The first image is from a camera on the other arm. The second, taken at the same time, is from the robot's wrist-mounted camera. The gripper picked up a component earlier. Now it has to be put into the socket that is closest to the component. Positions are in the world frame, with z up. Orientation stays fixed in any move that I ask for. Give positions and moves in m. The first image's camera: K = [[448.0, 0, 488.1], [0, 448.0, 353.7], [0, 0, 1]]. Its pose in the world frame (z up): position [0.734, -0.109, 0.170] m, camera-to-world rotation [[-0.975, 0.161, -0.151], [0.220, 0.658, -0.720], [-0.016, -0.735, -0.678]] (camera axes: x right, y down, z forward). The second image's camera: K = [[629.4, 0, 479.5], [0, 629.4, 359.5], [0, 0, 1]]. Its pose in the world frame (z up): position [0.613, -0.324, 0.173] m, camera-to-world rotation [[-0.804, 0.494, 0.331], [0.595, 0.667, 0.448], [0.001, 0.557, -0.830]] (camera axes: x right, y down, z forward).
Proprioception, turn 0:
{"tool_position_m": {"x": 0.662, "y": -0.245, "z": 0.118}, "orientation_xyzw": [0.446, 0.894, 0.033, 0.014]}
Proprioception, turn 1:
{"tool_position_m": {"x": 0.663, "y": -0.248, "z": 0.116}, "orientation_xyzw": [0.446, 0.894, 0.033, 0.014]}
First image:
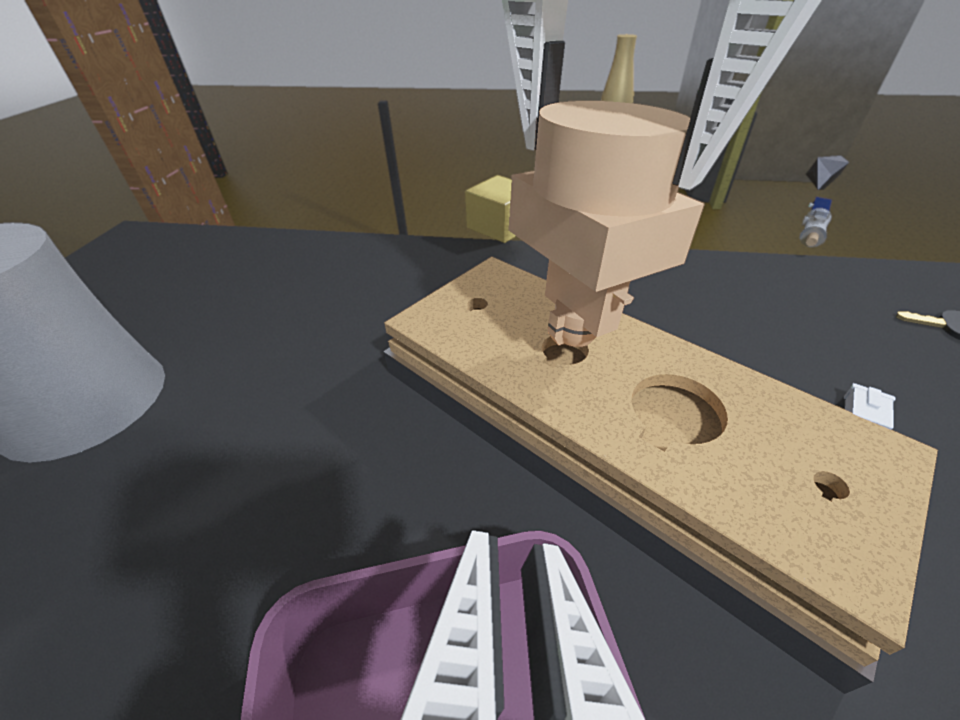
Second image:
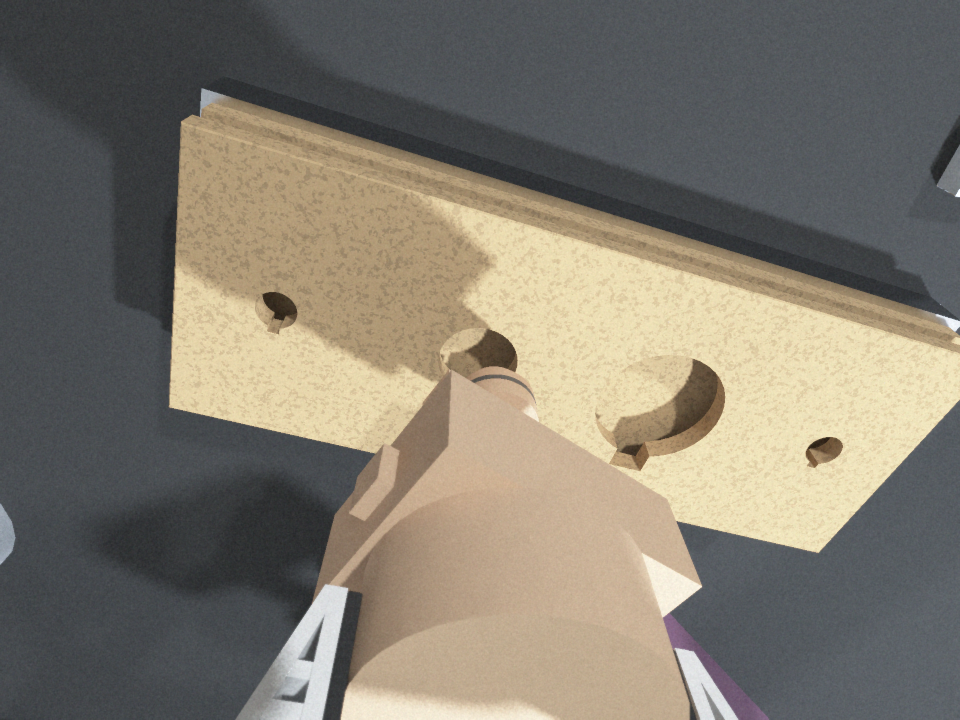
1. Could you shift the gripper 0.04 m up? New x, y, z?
{"x": 0.663, "y": -0.248, "z": 0.156}
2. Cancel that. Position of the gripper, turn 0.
{"x": 0.662, "y": -0.245, "z": 0.118}
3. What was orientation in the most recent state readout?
[0.446, 0.894, 0.033, 0.014]
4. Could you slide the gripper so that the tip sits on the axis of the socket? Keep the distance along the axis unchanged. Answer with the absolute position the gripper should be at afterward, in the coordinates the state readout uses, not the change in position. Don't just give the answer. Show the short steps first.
Now at {"x": 0.663, "y": -0.248, "z": 0.116}
Move by {"x": 0.002, "y": -0.004, "z": 0.000}
x: 0.663 + 0.002 = 0.665
y: -0.248 - 0.004 = -0.252
z: 0.116 + 0.000 = 0.116
So: {"x": 0.665, "y": -0.252, "z": 0.116}
